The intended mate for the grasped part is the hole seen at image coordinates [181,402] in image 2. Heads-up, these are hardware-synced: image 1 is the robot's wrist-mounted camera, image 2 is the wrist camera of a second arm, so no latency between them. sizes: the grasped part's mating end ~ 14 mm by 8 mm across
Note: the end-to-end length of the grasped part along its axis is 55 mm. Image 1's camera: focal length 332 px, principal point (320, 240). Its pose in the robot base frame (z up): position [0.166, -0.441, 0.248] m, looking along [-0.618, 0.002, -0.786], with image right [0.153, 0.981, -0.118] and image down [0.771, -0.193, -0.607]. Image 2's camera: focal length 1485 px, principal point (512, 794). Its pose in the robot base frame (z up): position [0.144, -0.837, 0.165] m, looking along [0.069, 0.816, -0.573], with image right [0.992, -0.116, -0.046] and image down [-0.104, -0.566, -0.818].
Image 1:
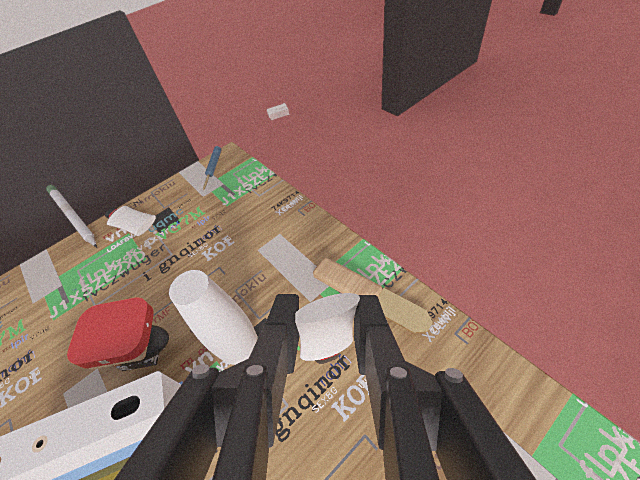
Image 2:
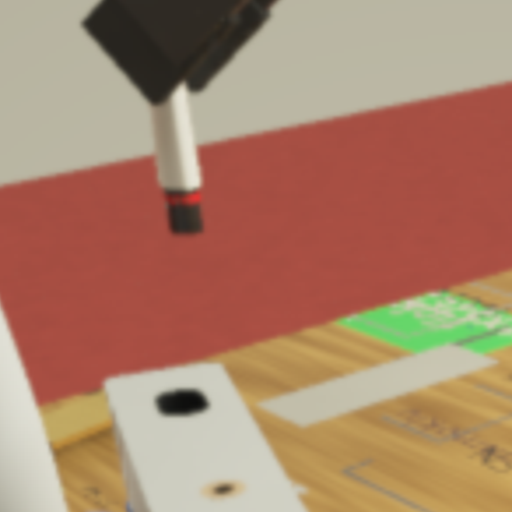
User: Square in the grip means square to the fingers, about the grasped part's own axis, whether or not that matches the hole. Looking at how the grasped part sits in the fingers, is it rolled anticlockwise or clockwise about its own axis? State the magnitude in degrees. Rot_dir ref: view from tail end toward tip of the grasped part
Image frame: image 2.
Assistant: anticlockwise, 20.9°

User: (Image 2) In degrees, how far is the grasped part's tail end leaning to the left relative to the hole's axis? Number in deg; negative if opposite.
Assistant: -1.0

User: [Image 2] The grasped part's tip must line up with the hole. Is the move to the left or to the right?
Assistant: left

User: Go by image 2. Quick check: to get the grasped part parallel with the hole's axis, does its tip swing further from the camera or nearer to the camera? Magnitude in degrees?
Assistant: further, 6.0°

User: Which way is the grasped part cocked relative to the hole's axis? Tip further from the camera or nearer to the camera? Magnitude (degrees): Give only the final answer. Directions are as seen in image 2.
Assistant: nearer, 6.0°

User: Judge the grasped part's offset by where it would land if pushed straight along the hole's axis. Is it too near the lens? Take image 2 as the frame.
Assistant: No

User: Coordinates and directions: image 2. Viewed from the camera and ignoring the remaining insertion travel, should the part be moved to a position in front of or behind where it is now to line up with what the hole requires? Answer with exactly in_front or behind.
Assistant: in_front
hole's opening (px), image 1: (125, 407)
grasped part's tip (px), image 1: (326, 355)
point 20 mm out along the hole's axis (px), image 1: (101, 398)
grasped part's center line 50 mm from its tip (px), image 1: (327, 313)
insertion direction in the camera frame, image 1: [0.12, 0.61, 0.79]
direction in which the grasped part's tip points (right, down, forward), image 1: [0.01, 0.62, 0.78]
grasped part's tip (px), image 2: (186, 231)
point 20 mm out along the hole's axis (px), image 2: (162, 294)
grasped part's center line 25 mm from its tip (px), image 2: (170, 120)
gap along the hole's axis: 0.0038 m
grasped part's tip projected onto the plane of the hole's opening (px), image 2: (189, 246)
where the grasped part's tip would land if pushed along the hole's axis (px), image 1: (327, 357)
